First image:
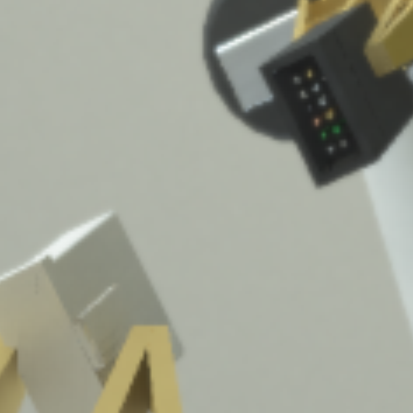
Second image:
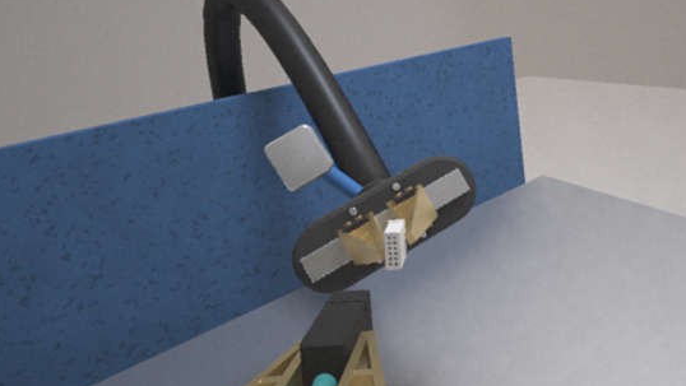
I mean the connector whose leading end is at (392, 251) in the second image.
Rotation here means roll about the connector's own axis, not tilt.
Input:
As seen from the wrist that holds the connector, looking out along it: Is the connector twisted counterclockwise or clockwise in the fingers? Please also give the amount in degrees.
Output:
26° counterclockwise

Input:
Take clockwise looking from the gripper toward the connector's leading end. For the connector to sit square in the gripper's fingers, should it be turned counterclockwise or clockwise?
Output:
clockwise

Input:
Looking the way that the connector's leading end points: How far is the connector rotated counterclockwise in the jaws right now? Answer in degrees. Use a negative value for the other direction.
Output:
+26
